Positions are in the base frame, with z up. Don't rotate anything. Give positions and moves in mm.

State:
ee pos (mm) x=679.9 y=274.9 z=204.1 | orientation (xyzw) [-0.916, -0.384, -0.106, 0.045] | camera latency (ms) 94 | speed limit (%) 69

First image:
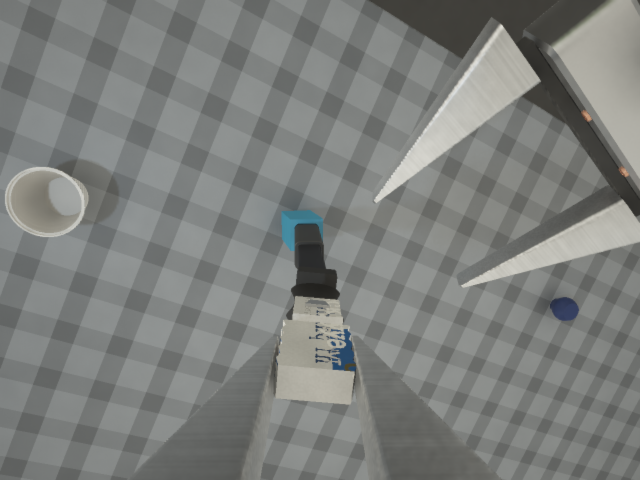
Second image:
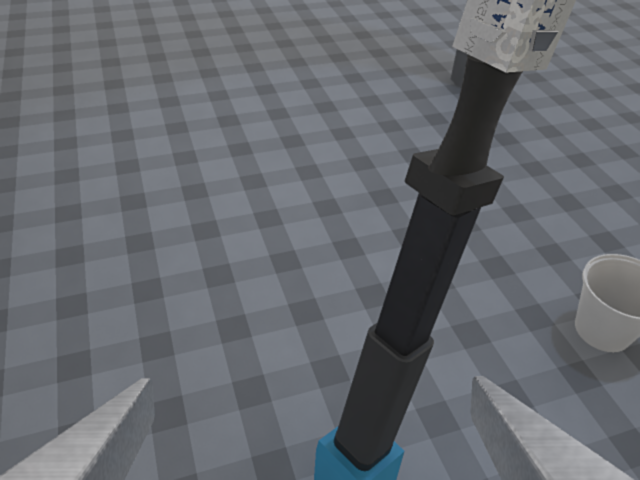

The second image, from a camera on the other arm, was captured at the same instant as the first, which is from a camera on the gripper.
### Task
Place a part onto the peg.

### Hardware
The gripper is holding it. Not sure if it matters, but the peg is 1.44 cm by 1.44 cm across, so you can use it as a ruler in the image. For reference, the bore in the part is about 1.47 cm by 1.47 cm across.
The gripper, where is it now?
x=679.9 y=274.9 z=204.1
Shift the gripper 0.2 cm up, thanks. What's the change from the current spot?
x=0.0 y=0.0 z=2.0
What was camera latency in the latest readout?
94 ms
